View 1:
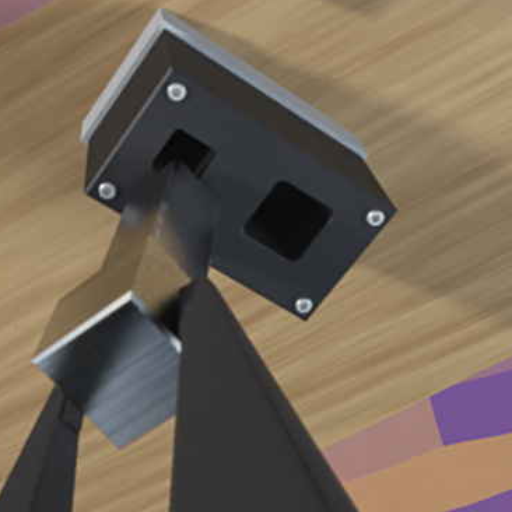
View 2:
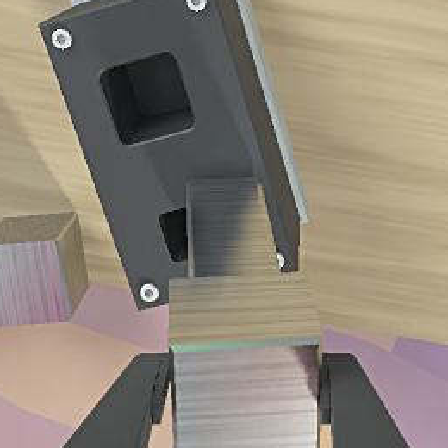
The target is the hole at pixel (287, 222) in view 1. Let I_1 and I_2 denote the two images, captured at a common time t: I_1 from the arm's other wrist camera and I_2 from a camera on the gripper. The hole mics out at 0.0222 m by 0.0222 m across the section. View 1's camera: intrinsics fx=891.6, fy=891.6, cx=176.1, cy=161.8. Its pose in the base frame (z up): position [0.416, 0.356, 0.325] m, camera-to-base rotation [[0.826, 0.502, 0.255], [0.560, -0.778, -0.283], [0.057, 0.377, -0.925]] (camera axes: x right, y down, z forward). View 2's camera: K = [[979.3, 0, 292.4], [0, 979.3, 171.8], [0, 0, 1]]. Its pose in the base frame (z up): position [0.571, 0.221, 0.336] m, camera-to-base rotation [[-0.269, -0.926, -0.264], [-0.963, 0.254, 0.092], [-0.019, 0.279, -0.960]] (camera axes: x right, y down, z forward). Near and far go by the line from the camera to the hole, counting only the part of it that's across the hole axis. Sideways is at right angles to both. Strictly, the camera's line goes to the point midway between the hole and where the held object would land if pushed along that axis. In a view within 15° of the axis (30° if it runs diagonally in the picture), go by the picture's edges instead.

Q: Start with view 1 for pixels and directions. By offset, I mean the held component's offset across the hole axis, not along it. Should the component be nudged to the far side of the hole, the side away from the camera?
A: Yes

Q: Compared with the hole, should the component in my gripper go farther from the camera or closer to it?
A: It should go farther from the camera.

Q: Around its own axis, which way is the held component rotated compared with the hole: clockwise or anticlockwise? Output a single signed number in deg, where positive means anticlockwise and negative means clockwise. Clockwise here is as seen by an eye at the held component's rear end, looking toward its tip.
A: -16

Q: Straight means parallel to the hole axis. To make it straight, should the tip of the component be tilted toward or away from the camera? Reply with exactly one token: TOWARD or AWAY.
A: TOWARD

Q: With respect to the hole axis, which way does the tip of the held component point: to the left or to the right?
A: right

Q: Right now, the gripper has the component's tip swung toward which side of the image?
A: Right

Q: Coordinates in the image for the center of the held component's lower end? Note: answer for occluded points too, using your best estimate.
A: [174, 200]

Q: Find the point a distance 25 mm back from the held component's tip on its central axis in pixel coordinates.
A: [164, 236]

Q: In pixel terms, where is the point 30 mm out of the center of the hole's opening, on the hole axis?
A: [305, 267]

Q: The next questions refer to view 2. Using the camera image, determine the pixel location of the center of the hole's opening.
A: [146, 100]

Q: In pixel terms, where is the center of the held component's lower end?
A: [224, 212]

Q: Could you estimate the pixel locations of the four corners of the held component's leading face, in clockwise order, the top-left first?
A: [187, 181], [259, 178], [260, 242], [190, 245]

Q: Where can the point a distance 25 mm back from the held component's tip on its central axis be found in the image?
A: [229, 252]

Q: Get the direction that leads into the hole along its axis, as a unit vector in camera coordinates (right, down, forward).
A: [0.02, -0.28, 0.96]

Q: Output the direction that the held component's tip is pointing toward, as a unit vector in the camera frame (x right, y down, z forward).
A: [-0.11, -0.38, 0.92]

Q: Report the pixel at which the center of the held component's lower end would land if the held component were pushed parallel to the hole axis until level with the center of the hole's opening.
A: [225, 208]

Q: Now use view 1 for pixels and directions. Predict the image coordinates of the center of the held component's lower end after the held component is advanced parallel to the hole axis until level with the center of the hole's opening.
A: [174, 195]

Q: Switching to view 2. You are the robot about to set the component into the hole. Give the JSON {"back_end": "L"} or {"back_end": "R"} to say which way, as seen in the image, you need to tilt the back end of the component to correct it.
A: {"back_end": "L"}

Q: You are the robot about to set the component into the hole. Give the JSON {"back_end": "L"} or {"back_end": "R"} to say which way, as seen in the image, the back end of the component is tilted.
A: {"back_end": "R"}
